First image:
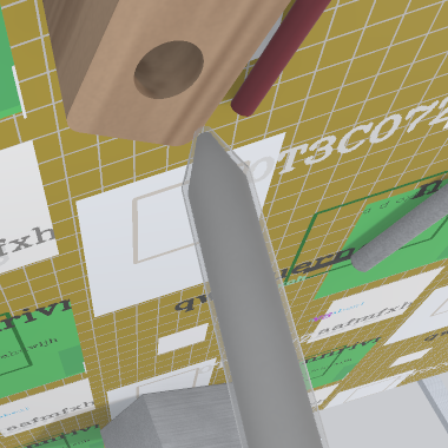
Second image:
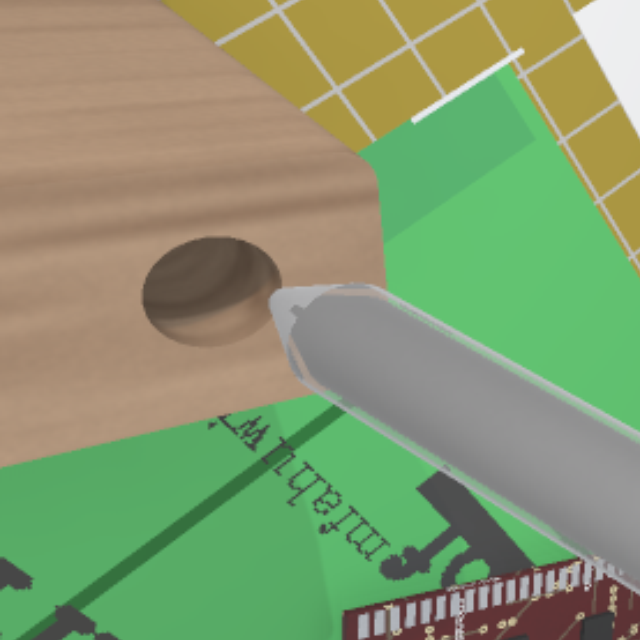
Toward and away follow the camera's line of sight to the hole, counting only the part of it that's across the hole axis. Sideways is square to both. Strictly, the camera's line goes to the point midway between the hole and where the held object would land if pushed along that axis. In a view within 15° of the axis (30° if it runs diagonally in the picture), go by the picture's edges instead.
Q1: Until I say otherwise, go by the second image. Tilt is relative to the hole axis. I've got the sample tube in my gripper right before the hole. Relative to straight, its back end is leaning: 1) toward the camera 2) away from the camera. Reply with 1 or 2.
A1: 2

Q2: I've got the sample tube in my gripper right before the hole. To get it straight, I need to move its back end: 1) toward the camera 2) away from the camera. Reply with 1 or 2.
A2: 1

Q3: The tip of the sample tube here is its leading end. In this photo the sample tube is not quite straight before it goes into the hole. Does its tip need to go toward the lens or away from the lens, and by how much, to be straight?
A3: Away from the lens, 2°

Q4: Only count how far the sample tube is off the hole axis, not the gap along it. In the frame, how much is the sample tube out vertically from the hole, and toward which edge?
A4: 3 mm, toward the top edge

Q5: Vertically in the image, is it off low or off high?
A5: High

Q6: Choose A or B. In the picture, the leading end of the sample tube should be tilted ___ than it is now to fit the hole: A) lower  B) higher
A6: B

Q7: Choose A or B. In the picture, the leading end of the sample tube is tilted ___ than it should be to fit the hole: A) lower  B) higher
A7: A
